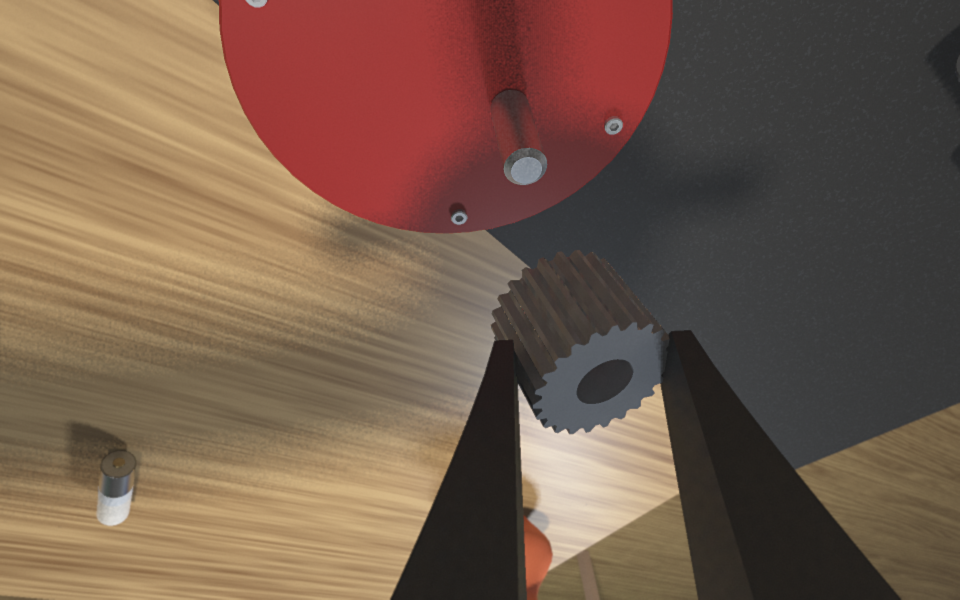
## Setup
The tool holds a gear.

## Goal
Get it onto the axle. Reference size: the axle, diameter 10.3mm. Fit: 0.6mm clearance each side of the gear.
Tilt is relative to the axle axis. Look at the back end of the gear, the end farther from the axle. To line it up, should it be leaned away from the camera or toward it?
Away
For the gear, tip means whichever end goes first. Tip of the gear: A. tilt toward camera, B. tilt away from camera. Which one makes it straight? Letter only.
A
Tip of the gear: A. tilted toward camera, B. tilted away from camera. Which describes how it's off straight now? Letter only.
B
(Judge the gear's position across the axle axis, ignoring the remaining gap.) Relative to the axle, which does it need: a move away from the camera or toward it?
toward
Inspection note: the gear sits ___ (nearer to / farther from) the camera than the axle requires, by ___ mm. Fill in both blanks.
Farther from, 11.3 mm
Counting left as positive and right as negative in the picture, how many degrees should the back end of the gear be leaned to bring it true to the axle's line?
14°
